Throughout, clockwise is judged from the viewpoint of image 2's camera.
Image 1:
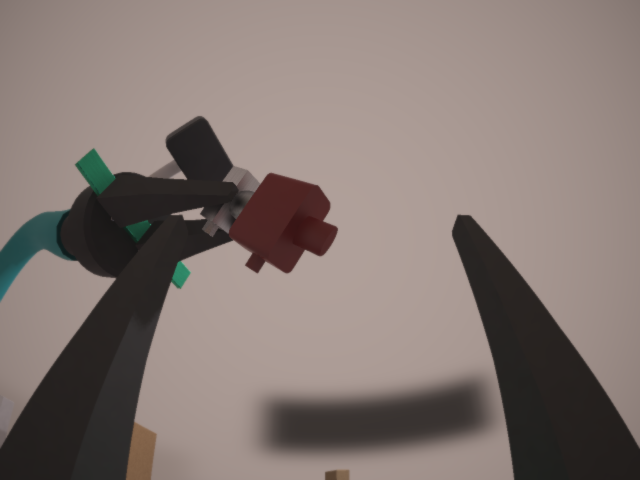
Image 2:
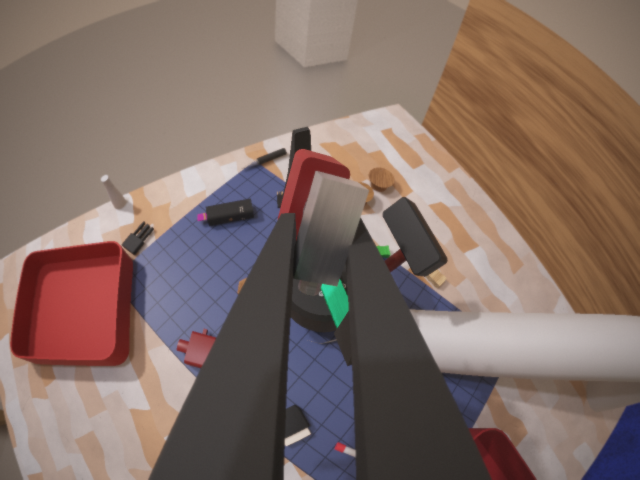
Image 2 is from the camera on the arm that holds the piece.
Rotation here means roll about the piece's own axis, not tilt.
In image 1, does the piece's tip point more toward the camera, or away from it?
Toward
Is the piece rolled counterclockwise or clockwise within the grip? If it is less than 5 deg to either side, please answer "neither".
Clockwise
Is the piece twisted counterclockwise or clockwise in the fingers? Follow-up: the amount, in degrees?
Clockwise, 16.2 deg
